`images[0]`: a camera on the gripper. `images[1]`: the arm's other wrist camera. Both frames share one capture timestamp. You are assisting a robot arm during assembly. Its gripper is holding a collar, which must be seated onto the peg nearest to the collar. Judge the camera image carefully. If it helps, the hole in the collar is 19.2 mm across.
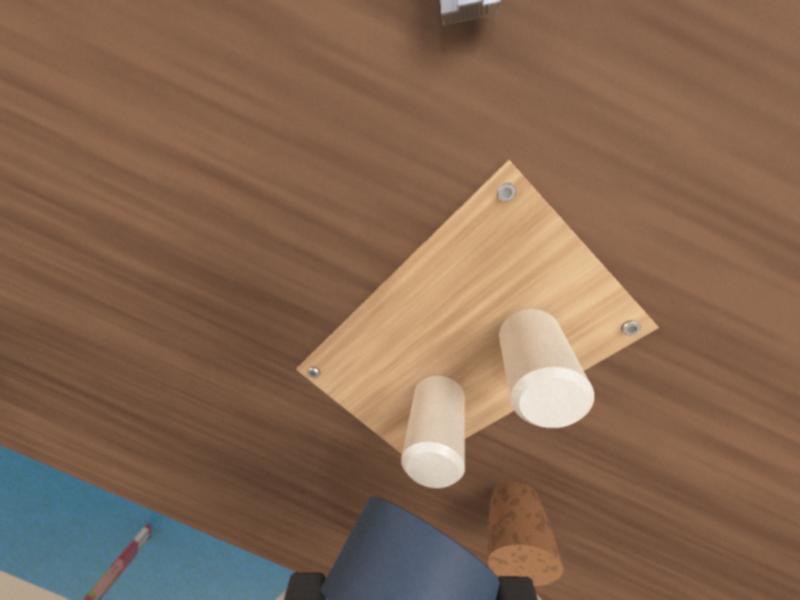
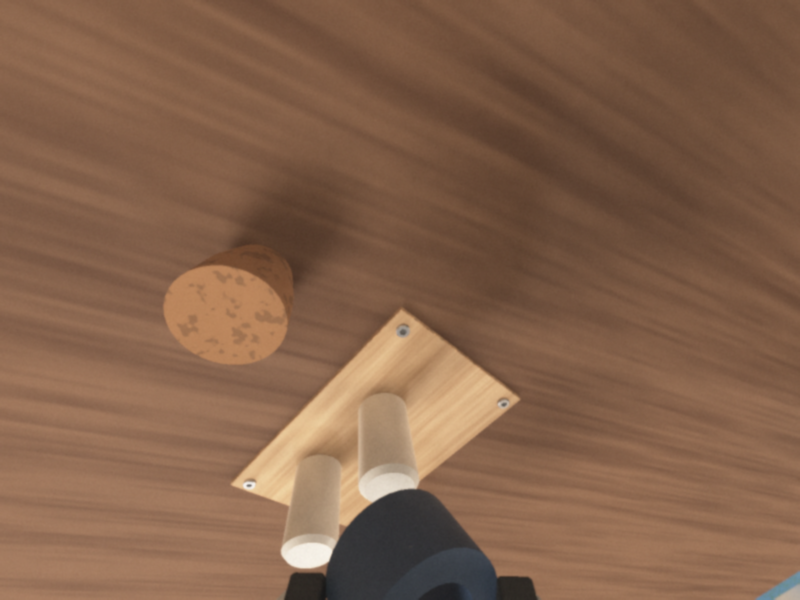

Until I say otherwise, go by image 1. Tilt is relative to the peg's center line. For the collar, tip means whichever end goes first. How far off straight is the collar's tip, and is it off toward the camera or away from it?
20°, toward the camera
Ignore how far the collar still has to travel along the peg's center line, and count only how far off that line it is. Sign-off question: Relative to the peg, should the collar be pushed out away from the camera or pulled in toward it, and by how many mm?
In toward the camera, 0.7 mm
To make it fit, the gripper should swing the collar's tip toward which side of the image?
Left
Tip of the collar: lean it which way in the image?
Left
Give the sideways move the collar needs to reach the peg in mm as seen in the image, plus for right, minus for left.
-0.9 mm
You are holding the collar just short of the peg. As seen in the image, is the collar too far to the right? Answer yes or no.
Yes
